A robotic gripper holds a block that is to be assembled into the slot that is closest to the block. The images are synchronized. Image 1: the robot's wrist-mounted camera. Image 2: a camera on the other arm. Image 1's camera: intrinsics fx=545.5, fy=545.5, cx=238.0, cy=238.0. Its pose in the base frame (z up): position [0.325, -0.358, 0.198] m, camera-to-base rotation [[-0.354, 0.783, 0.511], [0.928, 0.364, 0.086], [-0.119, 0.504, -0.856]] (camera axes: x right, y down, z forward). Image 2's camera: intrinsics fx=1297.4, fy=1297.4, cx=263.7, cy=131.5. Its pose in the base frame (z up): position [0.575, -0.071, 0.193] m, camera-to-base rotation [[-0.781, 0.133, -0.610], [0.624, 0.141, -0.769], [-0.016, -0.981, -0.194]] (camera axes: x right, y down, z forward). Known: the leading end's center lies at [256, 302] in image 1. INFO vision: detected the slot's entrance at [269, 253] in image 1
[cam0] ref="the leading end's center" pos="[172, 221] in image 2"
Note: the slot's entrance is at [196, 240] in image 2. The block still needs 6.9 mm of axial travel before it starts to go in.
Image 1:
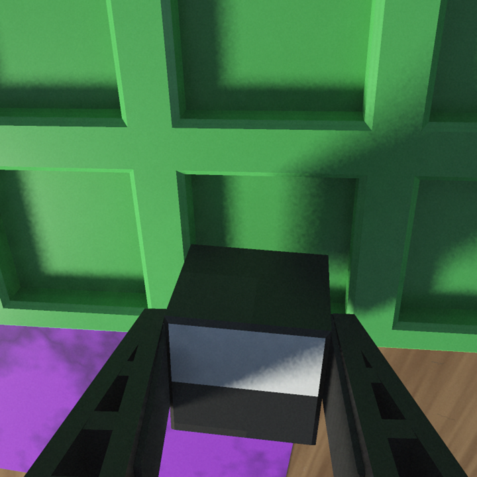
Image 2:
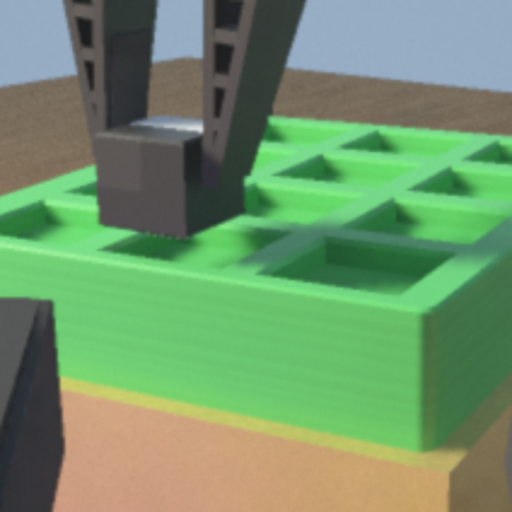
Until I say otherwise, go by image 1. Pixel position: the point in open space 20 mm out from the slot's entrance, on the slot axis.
[261, 311]

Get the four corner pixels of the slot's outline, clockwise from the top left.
[183, 176], [359, 181], [346, 322], [194, 314]

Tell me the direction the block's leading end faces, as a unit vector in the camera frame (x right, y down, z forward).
[0.12, -0.50, 0.86]

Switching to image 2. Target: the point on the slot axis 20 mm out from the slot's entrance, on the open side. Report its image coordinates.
[194, 166]

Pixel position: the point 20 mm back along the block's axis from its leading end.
[170, 145]

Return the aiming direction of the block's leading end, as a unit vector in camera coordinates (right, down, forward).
[0.02, 0.98, 0.19]

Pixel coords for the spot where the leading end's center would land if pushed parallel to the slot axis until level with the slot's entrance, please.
[173, 247]

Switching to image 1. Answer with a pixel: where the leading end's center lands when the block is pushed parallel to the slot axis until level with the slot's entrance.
[259, 283]

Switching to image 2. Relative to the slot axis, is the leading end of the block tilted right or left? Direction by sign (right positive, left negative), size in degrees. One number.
0

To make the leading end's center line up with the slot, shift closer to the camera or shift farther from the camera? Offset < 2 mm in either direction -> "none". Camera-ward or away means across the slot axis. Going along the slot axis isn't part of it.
Farther

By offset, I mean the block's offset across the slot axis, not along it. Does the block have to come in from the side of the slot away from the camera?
No

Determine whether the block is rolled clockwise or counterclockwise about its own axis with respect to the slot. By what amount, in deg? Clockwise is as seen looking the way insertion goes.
Clockwise, 3 degrees

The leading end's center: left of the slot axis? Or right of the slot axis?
Left

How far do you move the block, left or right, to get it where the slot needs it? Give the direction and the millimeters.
6.1 mm right

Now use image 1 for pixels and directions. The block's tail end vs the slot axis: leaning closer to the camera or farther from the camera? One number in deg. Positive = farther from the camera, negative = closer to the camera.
0
